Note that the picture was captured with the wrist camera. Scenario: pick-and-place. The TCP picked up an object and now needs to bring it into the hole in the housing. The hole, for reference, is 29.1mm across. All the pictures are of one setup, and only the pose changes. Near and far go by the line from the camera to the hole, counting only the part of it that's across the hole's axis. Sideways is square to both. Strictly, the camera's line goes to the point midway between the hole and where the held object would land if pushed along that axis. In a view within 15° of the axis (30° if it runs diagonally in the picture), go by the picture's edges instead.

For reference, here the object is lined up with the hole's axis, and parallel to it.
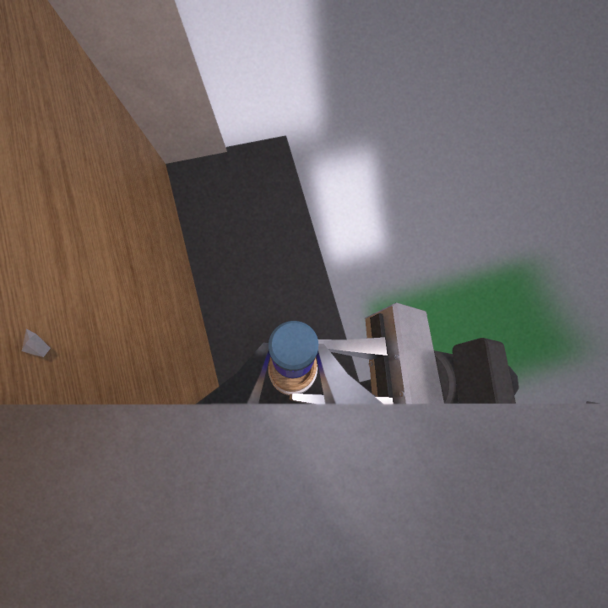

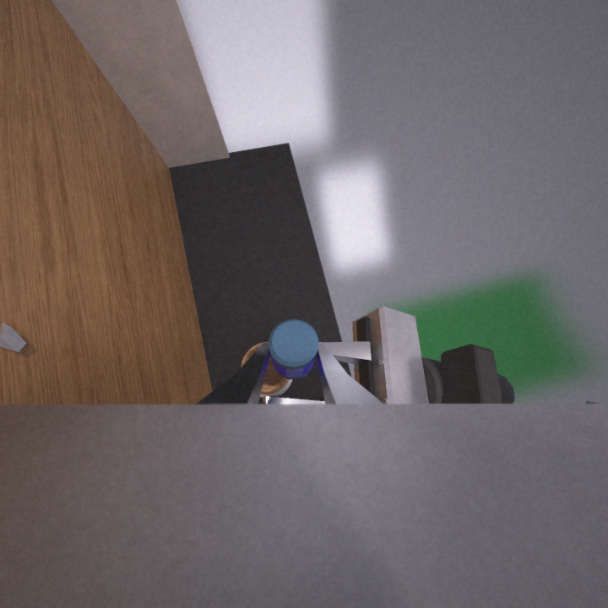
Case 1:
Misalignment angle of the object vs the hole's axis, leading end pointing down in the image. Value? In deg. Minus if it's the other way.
2.1
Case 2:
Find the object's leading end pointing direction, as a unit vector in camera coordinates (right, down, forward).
[-0.08, 0.47, 0.88]
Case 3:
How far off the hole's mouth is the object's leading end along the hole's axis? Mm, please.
Can't tell exactly when looking along the axis: about 11 to 32 mm. A side view would settle it.

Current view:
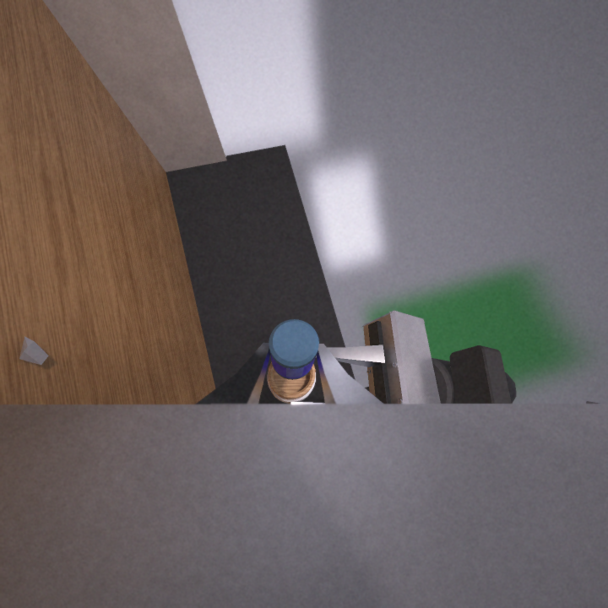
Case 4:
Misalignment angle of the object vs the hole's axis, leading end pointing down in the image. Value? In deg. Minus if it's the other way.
2.7
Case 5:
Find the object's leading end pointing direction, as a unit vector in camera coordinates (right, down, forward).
[-0.10, 0.47, 0.88]
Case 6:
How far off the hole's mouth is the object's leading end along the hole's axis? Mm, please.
Can't tell exactly when looking along the axis: about 23 to 45 mm. A side view would settle it.

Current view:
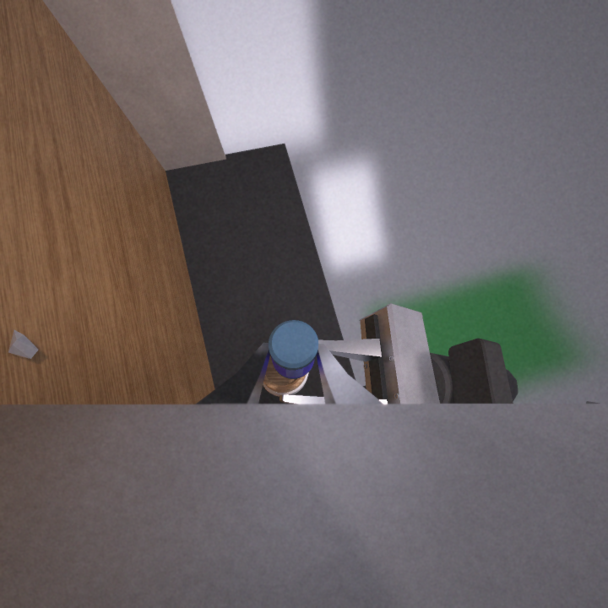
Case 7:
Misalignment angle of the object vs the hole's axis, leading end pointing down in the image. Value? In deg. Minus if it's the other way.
0.3
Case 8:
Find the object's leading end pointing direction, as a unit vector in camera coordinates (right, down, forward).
[-0.08, 0.44, 0.89]
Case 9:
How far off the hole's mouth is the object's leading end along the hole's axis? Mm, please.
Can't tell exactly when looking along the axis: about 14 to 35 mm. A side view would settle it.

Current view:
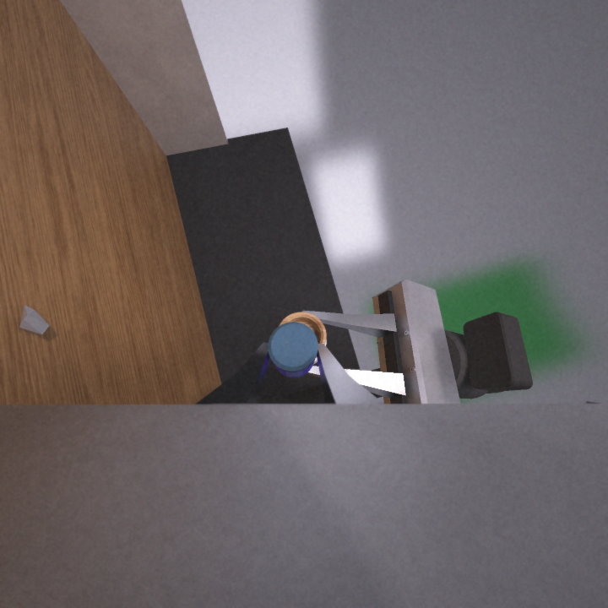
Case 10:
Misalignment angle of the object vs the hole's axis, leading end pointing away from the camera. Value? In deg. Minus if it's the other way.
2.4
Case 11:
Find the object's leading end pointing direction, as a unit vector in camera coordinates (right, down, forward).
[-0.06, 0.37, 0.93]
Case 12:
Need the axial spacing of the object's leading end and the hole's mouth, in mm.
6.9 mm

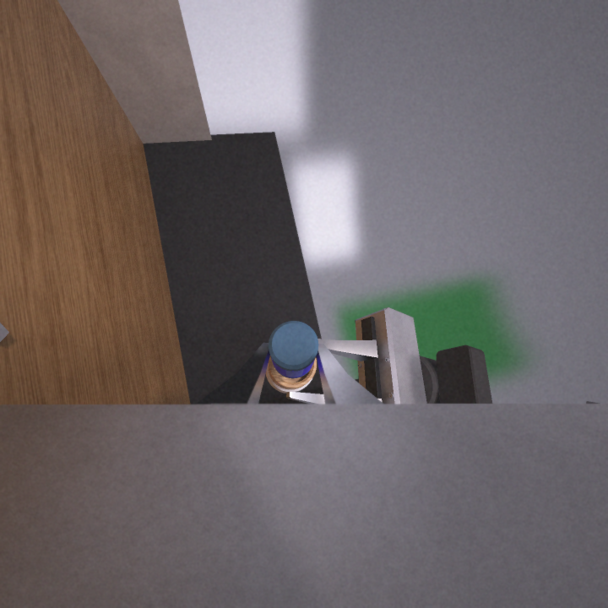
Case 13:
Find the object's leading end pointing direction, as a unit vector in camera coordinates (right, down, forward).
[-0.08, 0.41, 0.91]
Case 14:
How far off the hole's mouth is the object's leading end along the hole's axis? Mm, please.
Can't tell exactly when looking along the axis: about 16 to 37 mm. A side view would settle it.

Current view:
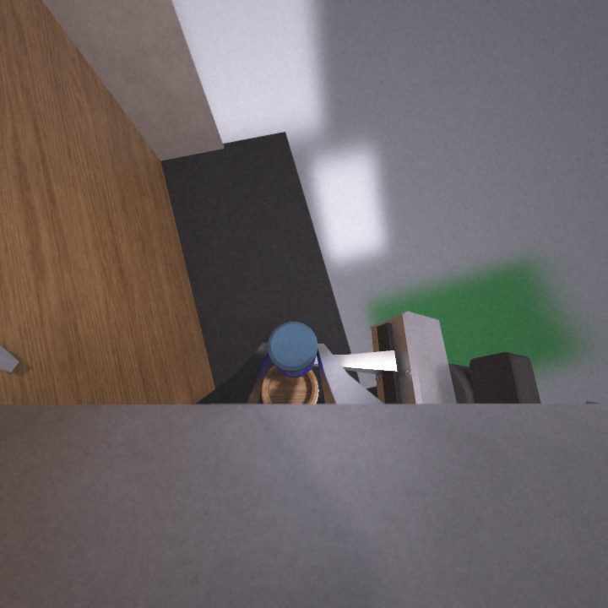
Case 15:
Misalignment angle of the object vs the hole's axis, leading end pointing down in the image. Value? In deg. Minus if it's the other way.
-1.7
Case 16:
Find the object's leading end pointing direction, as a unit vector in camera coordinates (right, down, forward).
[-0.04, 0.38, 0.92]
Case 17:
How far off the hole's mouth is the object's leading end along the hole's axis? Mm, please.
Can't tell exactly when looking along the axis: about 0 to 15 mm. A side view would settle it.

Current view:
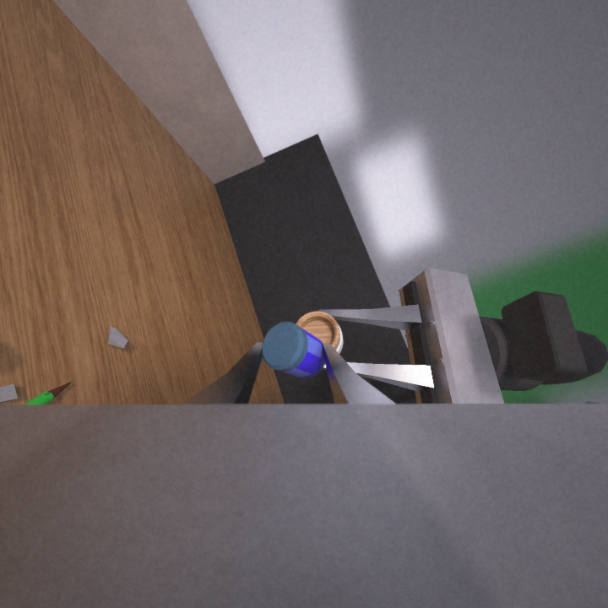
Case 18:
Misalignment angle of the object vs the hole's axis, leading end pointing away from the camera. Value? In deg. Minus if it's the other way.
-8.9
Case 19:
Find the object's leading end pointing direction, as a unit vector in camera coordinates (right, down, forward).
[0.44, 0.38, 0.82]
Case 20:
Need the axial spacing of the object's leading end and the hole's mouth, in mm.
19.7 mm
